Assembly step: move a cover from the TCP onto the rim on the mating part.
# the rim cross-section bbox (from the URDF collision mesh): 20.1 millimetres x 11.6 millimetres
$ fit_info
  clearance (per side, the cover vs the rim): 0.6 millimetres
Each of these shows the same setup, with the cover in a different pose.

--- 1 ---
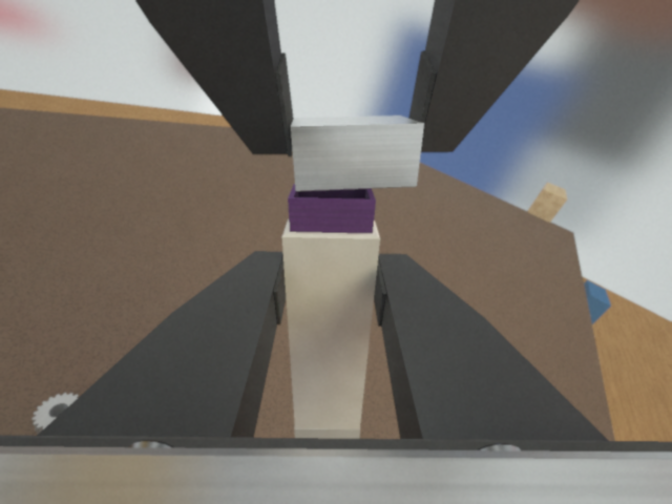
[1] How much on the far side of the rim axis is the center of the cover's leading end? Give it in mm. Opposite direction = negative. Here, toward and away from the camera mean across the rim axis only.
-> 0.8
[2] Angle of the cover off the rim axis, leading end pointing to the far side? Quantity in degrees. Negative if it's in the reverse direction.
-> 0
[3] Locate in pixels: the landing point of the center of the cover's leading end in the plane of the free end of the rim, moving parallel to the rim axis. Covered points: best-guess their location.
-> (351, 191)

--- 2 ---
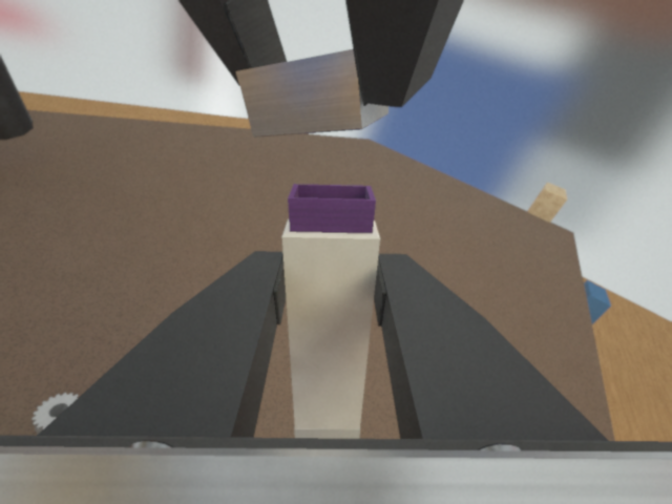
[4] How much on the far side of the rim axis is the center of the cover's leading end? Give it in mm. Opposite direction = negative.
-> 2.9
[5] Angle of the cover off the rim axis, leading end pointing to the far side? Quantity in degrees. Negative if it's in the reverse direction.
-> 1
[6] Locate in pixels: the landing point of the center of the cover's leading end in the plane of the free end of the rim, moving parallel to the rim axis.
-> (321, 187)

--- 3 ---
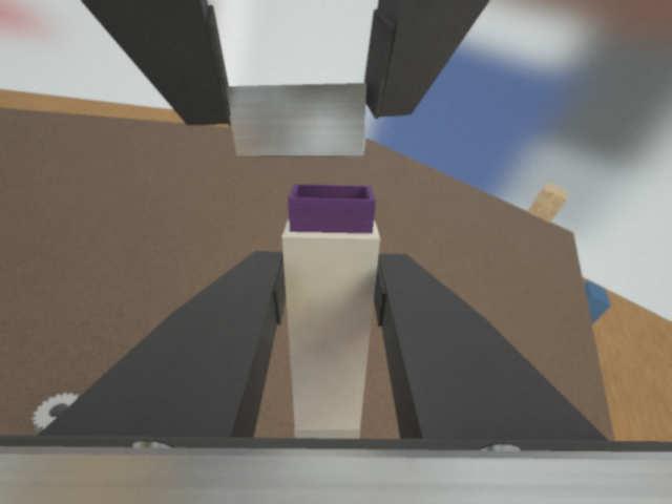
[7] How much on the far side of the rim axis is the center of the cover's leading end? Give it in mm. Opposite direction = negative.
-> 0.5
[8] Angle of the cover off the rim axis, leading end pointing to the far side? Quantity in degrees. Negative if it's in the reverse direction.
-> 0
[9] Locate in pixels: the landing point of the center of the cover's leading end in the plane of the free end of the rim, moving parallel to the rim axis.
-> (307, 190)

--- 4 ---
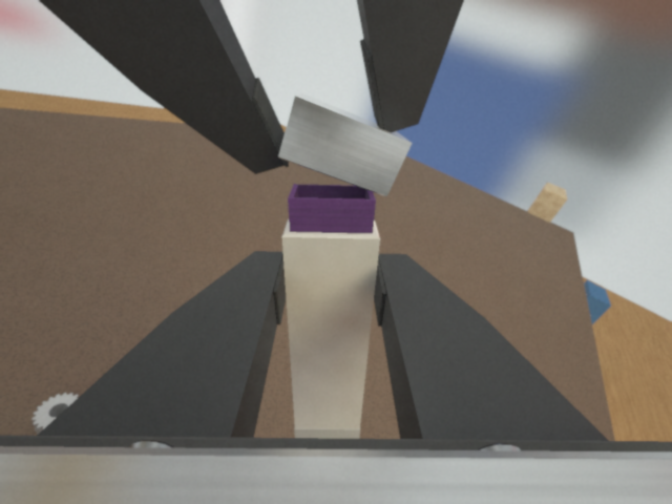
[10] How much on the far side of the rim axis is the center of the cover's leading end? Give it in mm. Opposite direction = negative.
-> 5.3
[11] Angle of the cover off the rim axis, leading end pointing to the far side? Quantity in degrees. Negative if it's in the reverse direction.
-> 0
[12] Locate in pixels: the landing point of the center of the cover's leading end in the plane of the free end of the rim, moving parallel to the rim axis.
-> (333, 185)

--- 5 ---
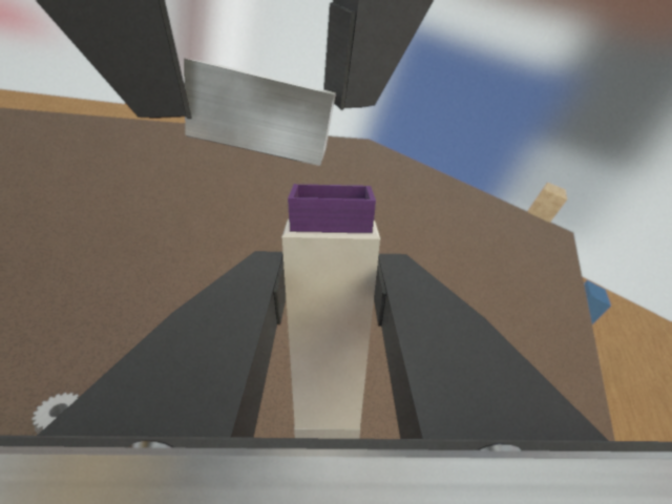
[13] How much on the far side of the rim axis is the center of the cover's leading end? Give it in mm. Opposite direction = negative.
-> -0.4
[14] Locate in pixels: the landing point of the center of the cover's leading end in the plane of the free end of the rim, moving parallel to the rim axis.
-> (268, 192)

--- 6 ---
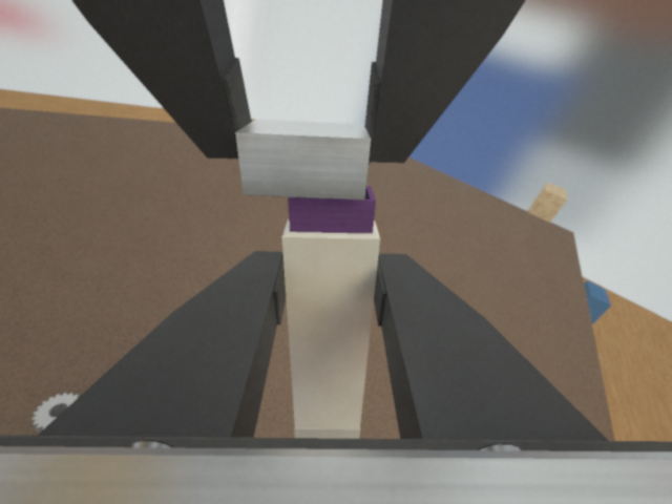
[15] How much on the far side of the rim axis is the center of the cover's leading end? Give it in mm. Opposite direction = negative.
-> 0.4
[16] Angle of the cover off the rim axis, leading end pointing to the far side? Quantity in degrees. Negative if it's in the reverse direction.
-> 3
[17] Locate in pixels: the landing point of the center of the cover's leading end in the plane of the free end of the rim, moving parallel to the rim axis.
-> (307, 190)
